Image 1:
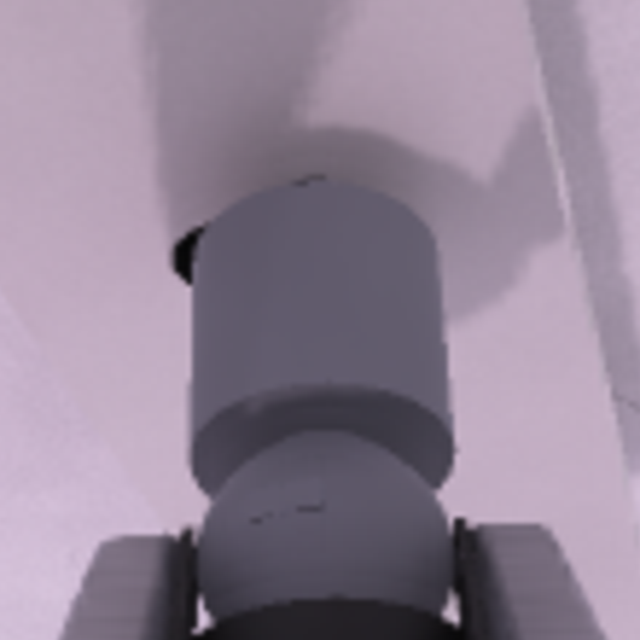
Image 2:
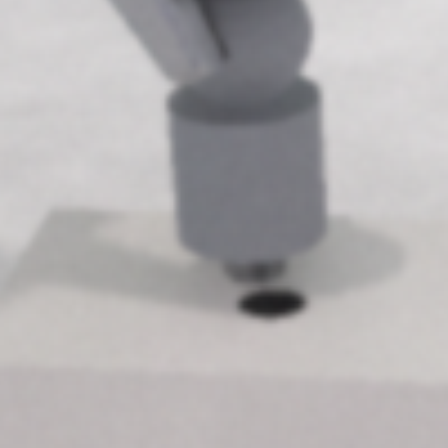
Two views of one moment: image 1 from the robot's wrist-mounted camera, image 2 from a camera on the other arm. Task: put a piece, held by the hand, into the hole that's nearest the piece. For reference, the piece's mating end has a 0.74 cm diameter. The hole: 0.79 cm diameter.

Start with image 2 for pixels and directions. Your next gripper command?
Move the piece 1.7 mm right and 8.1 mm closer to the camera. Then guide it straight in.
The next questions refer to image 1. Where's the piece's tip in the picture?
[314, 210]
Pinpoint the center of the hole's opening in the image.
[224, 258]
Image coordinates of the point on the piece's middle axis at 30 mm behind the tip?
[326, 581]
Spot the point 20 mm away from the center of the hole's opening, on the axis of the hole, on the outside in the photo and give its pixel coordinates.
[232, 488]
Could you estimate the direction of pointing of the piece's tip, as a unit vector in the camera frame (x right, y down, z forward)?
[-0.02, -0.83, 0.55]
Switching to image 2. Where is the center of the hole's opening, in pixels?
[272, 303]
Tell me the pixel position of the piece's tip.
[255, 271]
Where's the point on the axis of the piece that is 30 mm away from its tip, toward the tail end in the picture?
[238, 20]
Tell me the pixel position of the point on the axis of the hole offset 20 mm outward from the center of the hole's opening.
[264, 133]
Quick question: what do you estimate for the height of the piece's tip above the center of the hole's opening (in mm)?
0.3 mm
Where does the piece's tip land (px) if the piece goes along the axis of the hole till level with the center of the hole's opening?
[255, 273]
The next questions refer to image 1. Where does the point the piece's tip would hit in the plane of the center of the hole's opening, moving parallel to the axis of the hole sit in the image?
[313, 207]
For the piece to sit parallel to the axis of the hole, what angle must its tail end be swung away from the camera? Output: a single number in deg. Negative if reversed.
0
